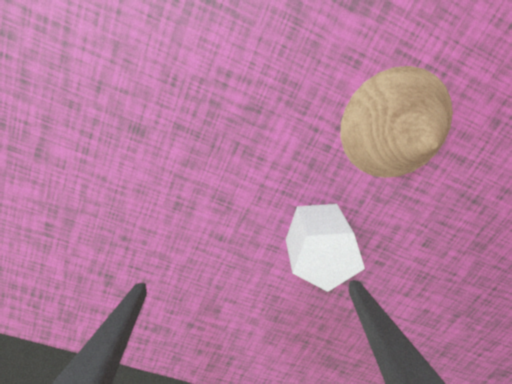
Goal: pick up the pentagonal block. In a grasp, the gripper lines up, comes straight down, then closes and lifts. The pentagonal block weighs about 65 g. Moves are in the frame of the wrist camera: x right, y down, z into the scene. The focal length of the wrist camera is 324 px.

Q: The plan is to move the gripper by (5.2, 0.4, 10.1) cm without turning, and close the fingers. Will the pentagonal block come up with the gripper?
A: Yes.
